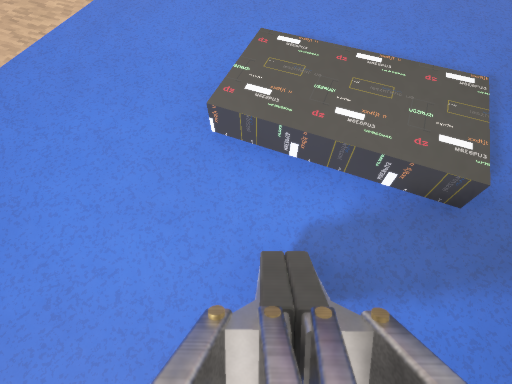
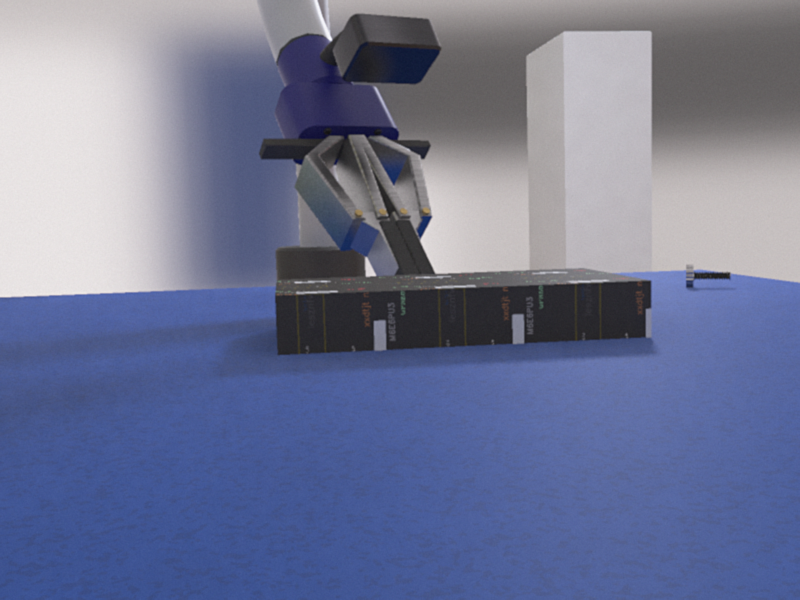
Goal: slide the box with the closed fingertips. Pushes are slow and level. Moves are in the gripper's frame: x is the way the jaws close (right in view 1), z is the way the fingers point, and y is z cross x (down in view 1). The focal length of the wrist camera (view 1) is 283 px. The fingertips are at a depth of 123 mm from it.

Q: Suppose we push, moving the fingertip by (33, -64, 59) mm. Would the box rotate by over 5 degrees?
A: No.
